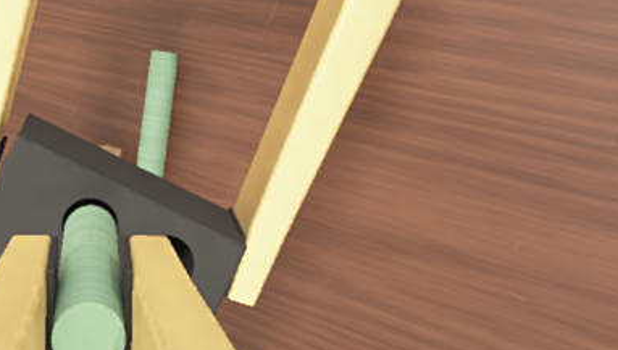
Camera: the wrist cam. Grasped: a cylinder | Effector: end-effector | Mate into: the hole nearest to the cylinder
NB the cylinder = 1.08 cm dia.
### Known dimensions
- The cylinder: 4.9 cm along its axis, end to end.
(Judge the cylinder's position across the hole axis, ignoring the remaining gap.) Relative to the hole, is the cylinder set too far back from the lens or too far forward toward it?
Too far forward toward the lens, 1.6 mm.
